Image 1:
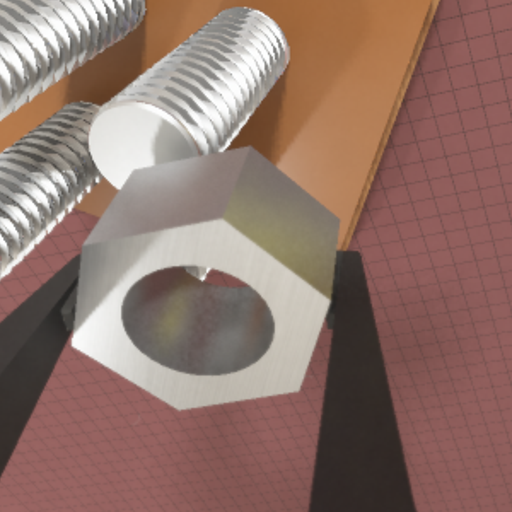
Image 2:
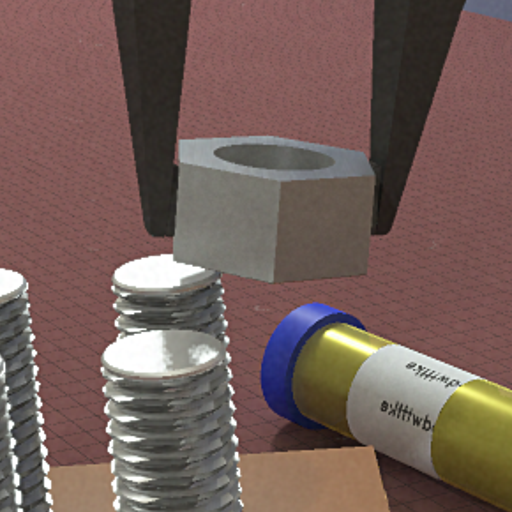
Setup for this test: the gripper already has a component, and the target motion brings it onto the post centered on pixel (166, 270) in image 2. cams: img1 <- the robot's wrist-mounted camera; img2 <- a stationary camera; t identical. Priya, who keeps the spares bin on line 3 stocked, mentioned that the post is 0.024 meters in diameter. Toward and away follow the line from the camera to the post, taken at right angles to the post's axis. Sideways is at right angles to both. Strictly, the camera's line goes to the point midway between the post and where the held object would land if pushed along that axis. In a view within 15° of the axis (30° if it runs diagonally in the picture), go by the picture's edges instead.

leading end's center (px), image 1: [228, 239]
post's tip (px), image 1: [142, 156]
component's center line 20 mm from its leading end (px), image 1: [199, 321]
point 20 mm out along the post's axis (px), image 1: [78, 221]
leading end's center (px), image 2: [266, 254]
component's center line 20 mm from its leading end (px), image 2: [273, 158]
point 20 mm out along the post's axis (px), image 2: [157, 179]
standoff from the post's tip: 5 mm
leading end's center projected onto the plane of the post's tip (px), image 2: [268, 275]
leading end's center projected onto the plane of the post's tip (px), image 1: [237, 224]
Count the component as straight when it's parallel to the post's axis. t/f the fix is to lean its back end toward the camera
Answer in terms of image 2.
true
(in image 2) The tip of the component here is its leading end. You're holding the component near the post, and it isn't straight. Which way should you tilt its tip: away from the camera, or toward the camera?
away
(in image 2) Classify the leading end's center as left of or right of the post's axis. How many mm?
right, 21 mm
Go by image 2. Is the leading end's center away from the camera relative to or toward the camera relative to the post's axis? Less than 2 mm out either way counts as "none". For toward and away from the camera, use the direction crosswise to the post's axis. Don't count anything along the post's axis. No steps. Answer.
toward
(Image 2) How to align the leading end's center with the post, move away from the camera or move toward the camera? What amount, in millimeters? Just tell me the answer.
away, 8 mm
